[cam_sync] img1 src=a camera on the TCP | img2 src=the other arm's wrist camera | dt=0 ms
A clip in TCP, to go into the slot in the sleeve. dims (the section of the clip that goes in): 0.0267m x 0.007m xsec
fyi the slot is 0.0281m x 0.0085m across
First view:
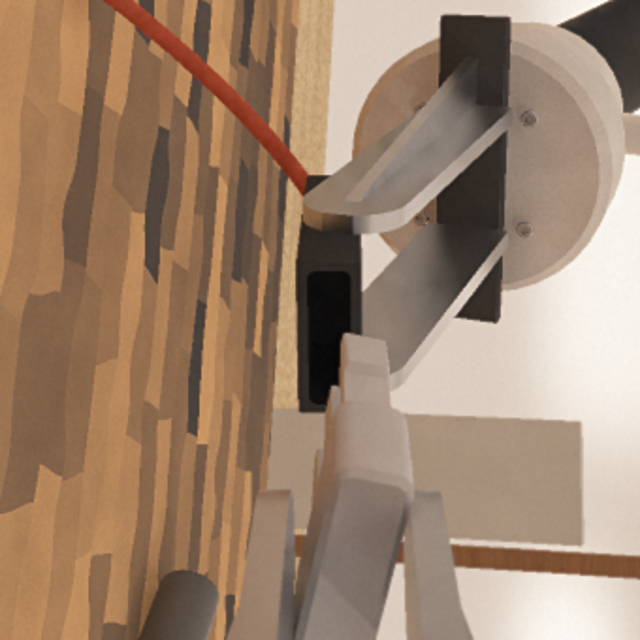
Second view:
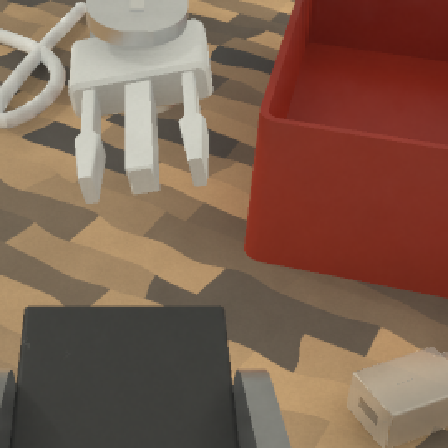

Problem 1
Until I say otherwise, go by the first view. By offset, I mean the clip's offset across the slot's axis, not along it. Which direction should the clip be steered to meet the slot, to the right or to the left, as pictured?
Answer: It should be steered to the left.

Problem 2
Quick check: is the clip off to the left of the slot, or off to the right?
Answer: It's off to the right.

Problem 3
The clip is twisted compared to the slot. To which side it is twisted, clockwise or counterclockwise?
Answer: Clockwise

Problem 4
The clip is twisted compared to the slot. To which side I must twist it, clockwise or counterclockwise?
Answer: Counterclockwise

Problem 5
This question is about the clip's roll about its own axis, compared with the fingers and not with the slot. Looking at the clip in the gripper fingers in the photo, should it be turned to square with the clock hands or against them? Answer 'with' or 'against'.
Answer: against

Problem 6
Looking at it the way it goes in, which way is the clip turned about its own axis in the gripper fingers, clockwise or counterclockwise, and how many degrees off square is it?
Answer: 12° clockwise

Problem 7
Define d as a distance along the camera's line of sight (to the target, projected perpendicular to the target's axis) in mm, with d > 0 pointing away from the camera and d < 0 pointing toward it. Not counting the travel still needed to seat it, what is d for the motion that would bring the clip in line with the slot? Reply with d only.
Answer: 3.6

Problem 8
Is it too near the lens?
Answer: Yes
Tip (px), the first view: (349, 402)
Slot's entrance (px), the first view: (329, 339)
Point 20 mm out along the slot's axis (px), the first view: (328, 386)
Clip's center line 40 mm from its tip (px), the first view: (350, 549)
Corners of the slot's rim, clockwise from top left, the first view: (306, 271), (351, 271), (351, 404), (308, 404)
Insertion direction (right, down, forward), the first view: [0.01, -0.27, 0.96]
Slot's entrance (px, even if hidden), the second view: (124, 330)
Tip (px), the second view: (142, 181)
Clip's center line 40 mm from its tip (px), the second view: (140, 62)
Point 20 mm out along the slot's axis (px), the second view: (124, 243)
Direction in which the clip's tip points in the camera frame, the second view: [0.00, 0.60, -0.80]
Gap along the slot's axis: 32.8 mm
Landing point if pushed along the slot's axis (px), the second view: (145, 315)
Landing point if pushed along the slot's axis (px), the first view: (348, 322)
